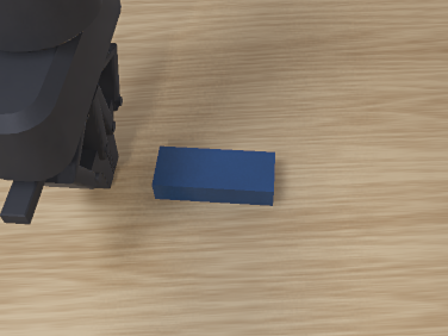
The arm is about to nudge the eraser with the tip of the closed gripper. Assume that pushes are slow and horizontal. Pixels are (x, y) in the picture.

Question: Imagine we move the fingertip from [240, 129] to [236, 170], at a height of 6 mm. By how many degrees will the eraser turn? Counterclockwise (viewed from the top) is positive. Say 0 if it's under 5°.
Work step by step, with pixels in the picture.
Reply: In the picture, it goes mostly down.
The center of mass is at [215, 175].
The push's line passes right of the center of mass.
Pushing down, right of the center of mass, turns it clockwise.
Answer: -17
